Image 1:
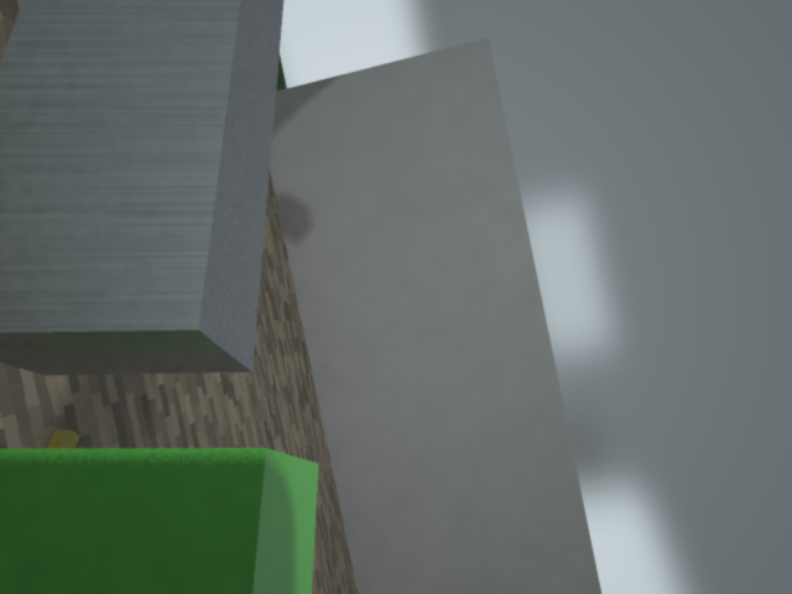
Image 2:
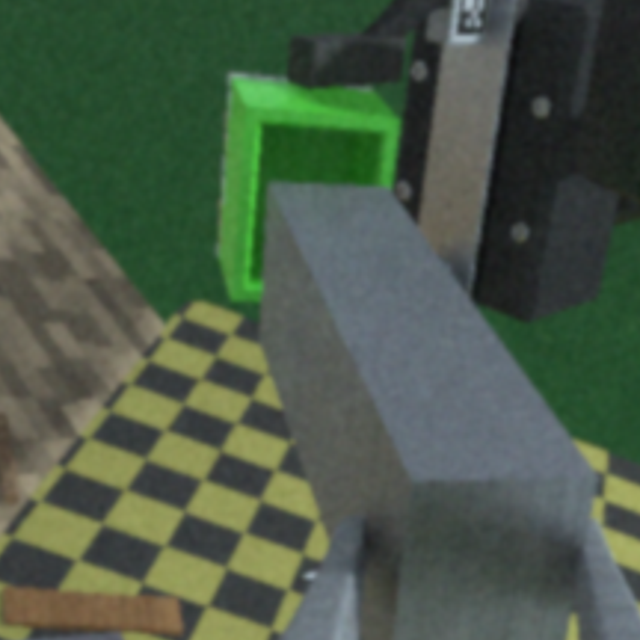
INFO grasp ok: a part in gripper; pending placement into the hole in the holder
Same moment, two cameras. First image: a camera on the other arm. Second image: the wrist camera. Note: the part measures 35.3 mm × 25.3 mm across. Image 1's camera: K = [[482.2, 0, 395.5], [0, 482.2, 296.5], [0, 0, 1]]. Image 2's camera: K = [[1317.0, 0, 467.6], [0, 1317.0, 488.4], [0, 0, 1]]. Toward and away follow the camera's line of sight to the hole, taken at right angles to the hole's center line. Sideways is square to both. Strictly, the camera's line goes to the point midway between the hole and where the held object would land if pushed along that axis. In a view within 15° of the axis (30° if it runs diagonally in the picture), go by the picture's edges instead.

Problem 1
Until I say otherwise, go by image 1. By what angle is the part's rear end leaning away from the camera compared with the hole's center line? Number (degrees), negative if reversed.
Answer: 0
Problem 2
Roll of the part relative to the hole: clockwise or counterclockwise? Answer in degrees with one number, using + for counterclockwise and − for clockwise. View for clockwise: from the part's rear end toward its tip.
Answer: 2
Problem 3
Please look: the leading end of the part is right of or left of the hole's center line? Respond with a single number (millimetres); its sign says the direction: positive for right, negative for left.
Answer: -6.6
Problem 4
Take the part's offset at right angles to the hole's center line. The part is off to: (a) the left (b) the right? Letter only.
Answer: a
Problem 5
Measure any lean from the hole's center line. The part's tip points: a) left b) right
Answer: b
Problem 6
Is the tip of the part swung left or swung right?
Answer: It's swung right.
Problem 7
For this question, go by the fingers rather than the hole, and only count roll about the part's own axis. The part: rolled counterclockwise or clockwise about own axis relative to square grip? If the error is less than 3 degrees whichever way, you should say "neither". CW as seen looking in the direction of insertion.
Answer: Clockwise
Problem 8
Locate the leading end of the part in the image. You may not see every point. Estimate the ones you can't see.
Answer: (108, 356)
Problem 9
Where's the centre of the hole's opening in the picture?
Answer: (141, 458)
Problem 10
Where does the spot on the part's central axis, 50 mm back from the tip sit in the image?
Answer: (160, 89)
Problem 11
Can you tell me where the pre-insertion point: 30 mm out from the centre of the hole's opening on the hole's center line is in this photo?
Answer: (178, 259)
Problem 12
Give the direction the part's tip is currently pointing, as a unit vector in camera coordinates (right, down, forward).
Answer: [0.02, 0.94, -0.35]
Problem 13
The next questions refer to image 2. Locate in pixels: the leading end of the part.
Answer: (322, 265)
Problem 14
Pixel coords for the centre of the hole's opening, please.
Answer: (314, 211)
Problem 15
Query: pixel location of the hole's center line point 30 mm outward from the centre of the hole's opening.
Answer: (337, 256)
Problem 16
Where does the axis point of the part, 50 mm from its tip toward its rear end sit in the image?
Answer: (371, 362)
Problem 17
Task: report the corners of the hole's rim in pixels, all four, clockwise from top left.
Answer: (261, 124), (381, 135), (362, 292), (248, 286)
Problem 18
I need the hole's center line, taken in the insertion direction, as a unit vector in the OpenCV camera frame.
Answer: [-0.25, -0.48, 0.84]
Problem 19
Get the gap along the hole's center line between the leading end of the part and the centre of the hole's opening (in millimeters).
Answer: 14.2 mm
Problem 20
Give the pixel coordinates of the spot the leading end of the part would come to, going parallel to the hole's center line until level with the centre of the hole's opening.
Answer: (312, 244)
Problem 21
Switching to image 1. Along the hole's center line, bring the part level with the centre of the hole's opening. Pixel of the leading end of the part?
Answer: (86, 458)
